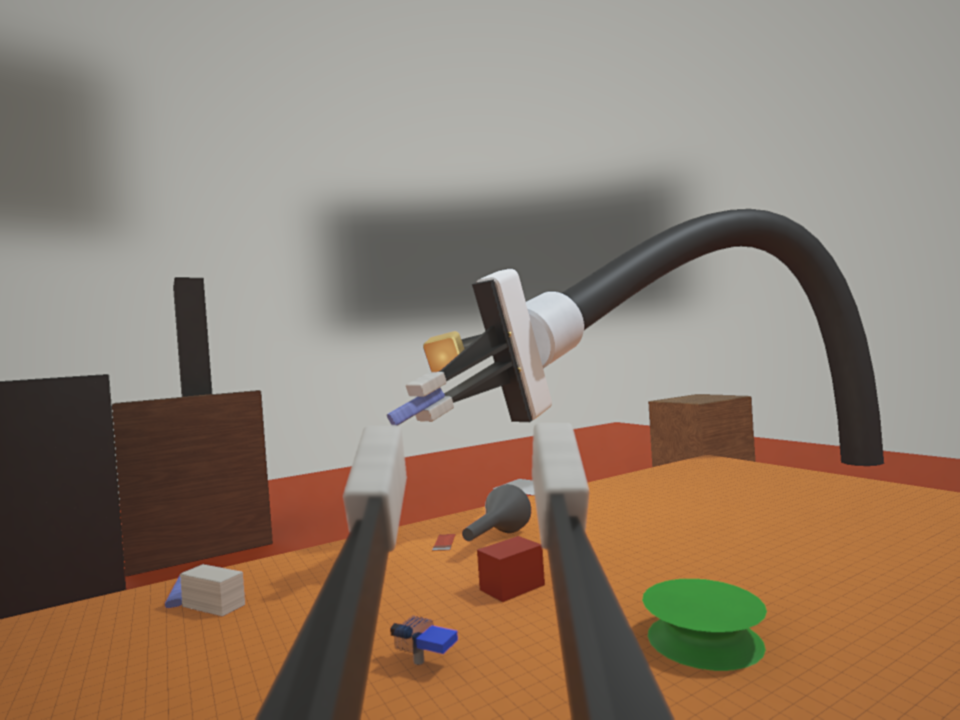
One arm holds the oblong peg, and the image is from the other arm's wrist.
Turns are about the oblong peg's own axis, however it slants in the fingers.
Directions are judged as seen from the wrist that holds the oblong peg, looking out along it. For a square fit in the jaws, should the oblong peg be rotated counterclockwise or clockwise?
counterclockwise
